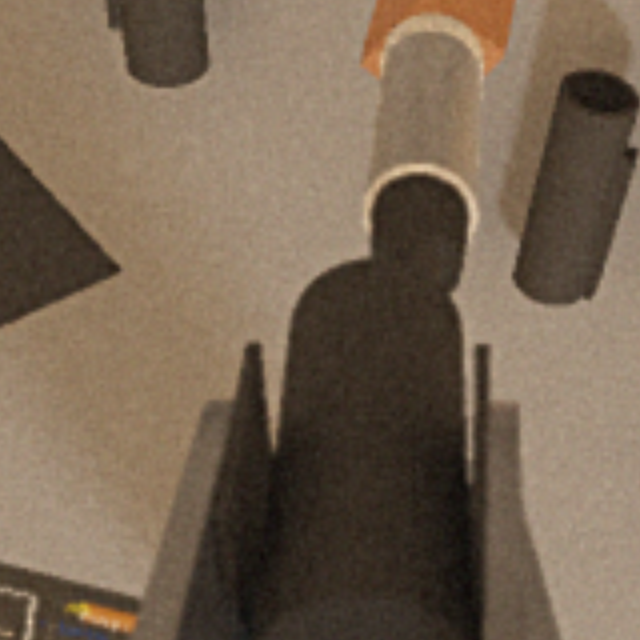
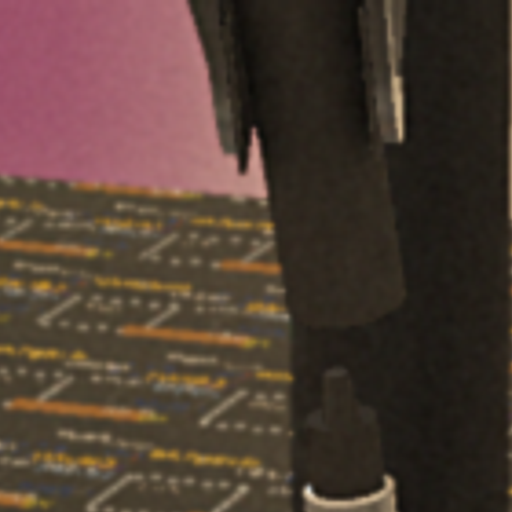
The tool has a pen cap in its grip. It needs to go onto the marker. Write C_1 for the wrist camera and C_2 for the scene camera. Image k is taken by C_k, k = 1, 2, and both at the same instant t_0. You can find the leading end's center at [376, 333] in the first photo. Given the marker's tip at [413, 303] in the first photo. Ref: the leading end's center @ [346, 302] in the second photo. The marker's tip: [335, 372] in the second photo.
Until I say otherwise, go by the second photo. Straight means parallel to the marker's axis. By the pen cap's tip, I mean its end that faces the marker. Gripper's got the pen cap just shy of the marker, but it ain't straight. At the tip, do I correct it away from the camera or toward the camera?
Toward

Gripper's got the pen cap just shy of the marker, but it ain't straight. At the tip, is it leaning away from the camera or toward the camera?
Away

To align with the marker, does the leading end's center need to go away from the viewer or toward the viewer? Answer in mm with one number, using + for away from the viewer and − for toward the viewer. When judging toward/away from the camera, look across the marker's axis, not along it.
4.8

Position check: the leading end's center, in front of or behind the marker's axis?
In front

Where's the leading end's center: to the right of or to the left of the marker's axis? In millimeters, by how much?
2.4 mm right
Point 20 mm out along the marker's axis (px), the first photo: [403, 424]
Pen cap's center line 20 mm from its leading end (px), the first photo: [372, 452]
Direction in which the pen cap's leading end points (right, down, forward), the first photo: [-0.05, -0.58, 0.82]
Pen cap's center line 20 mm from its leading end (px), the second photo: [324, 166]
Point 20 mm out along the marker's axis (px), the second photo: [321, 234]
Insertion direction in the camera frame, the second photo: [0.08, 0.86, 0.50]
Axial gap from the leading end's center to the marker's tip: 11.9 mm
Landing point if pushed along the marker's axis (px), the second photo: [354, 383]
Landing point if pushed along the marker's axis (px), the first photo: [383, 265]

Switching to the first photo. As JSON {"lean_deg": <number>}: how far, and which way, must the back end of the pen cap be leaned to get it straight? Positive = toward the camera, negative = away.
{"lean_deg": -5}
